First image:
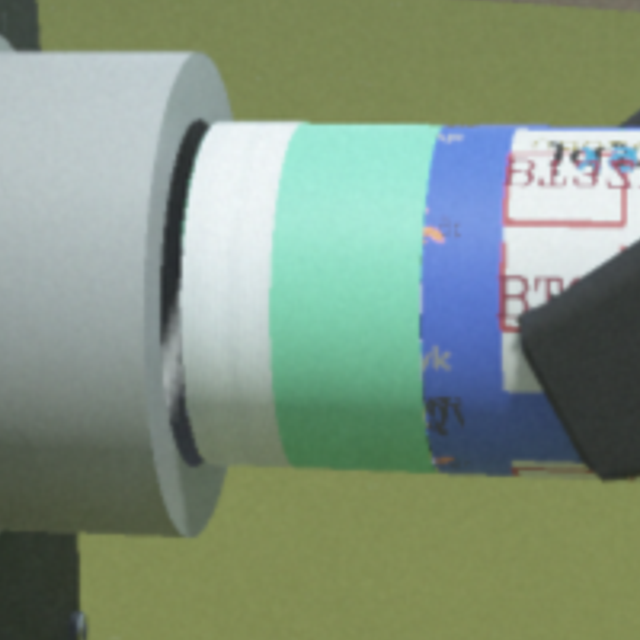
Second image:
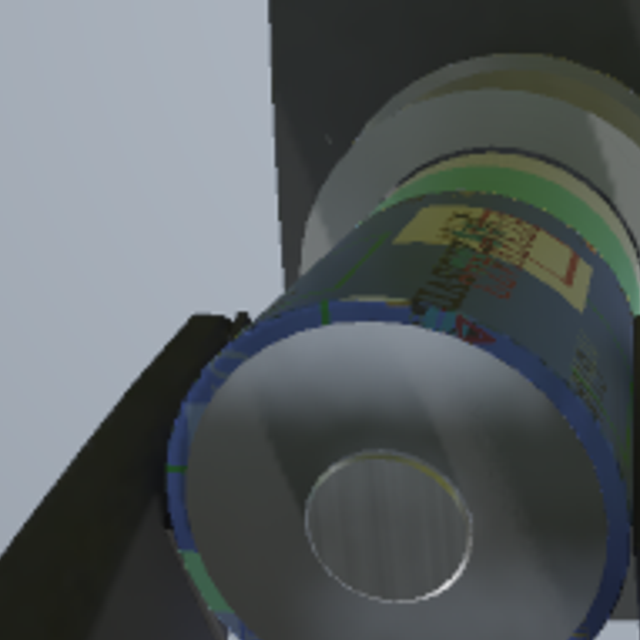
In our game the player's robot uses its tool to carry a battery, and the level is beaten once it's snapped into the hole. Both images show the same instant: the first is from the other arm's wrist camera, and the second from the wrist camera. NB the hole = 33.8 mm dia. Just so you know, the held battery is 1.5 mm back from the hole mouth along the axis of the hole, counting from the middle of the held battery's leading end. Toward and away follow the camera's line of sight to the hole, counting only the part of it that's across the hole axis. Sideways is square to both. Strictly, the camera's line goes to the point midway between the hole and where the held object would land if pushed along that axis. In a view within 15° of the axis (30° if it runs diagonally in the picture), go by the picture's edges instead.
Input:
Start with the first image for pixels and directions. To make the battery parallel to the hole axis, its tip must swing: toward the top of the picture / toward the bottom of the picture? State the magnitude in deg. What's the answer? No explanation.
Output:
0 degrees
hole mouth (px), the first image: (198, 291)
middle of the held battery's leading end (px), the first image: (213, 292)
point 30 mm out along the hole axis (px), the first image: (504, 298)
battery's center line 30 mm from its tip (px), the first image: (520, 300)
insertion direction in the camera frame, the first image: [-0.97, 0.02, 0.23]
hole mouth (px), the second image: (498, 290)
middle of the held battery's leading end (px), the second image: (497, 294)
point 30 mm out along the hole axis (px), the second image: (459, 376)
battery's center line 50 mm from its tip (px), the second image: (418, 464)
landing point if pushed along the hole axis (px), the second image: (499, 291)
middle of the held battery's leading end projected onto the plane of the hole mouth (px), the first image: (198, 291)
